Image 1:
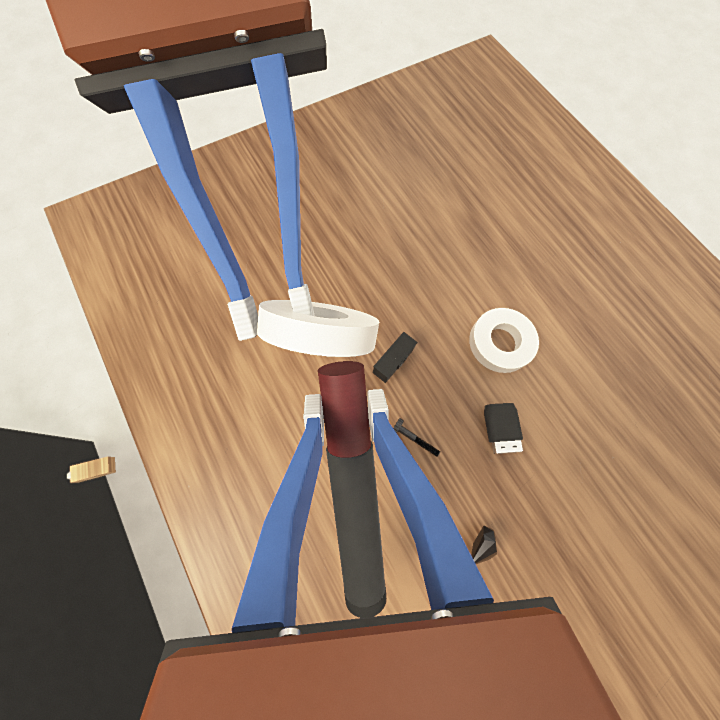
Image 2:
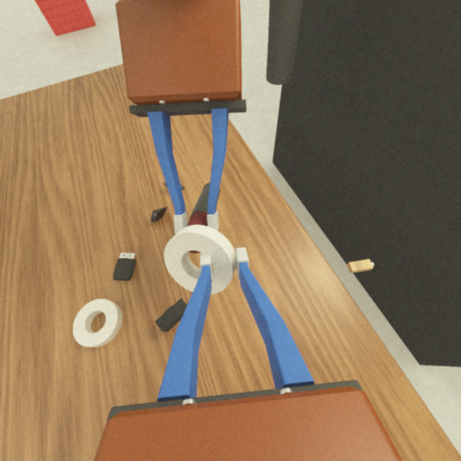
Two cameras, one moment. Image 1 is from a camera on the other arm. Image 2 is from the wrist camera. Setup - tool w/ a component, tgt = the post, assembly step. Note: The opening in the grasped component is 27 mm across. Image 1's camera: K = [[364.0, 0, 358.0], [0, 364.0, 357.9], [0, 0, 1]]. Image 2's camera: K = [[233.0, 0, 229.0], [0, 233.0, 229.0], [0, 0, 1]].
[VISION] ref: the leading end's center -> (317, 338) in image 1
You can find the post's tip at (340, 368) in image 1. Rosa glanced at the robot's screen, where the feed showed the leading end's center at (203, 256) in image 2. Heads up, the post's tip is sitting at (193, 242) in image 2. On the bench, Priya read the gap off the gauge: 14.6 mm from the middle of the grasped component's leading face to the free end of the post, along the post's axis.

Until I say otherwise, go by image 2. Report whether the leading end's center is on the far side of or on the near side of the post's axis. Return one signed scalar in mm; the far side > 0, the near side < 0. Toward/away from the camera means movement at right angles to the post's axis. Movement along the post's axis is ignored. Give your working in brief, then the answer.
Image 2: leading end at (203, 256), post at (193, 242)
Image 1: leading end at (317, 338), post at (340, 368)
Let g be the gap along the axis, d the offset away from image 2's camera, and s the offset to the right in image 2
s ≈ 10.9 mm
In image 2 it looks 8.4 mm out along the axis: 0.53 g + 0.85 d - 0.04 s = 8.4
In image 1 it looks 15.4 mm out along the axis: 0.95 g + 0.28 d + 0.1 s = 15.4
Solving: g = 14.7 mm, d = 1.2 mm
Answer: 1.2
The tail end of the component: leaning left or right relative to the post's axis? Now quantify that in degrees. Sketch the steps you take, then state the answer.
Leading end at (203, 256)
10 mm back along its center line: (198, 263)
If it were straight, that would be at (201, 263)
The difference has a component of 3.1 px left
At about 1.29 px/mm, that's 3.1 / 1.29 = 2.4 mm
Its tail end leans asin(2.4 / 10) = 14° that way, so its leading end points right
Answer: 14° left
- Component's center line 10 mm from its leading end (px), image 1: (319, 318)
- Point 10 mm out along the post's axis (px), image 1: (338, 348)
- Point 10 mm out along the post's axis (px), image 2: (191, 248)
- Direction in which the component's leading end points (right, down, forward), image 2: [0.28, -0.43, 0.86]
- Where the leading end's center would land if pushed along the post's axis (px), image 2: (205, 247)
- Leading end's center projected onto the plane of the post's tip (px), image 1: (320, 367)
